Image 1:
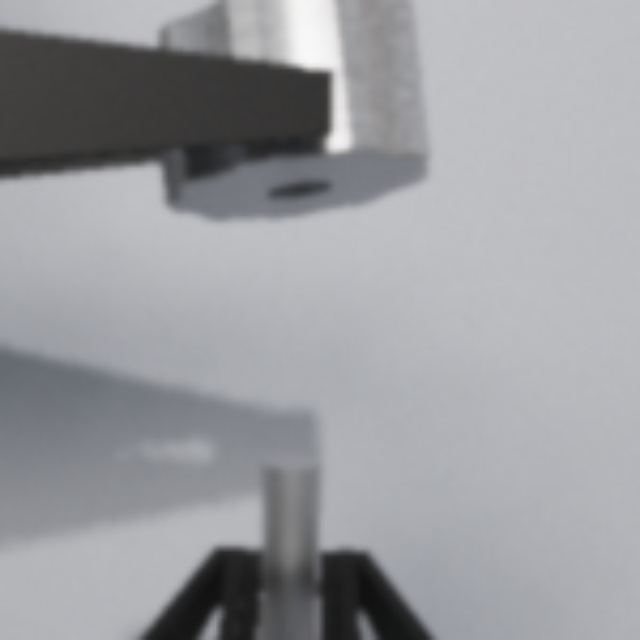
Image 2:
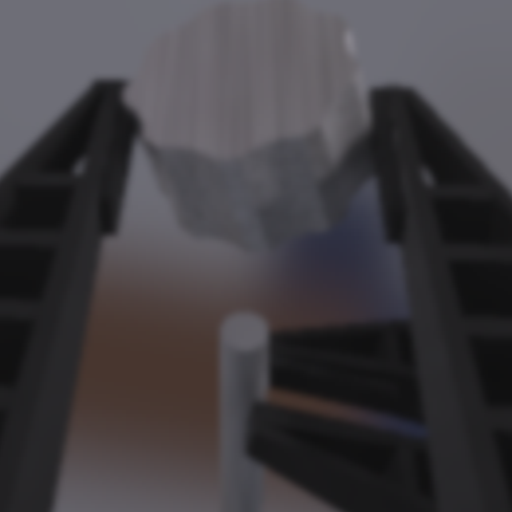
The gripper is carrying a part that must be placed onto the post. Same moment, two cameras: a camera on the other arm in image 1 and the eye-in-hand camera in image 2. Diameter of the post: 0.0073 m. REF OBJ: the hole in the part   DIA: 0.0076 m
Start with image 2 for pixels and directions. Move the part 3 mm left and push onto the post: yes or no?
No. Tilt the part's tail end 13° right and 8° to the far side, pivoting on its leading end. Then make that move, and guide it straight on.
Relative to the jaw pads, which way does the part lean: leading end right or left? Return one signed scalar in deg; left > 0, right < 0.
-13
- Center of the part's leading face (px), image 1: (298,190)
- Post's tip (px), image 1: (292,461)
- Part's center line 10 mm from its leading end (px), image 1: (288,102)
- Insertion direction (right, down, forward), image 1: [0.00, 0.97, 0.24]
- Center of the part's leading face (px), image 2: (267,162)
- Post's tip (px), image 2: (244,330)
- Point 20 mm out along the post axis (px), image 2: (246,231)
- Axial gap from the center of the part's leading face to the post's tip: 33 mm
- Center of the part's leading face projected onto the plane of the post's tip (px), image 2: (262,331)
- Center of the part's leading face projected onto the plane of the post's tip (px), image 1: (292,467)
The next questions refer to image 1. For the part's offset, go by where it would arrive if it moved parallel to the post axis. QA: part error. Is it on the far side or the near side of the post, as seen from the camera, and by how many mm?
Near side, 3 mm
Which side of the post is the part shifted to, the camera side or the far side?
The camera side, 3 mm.
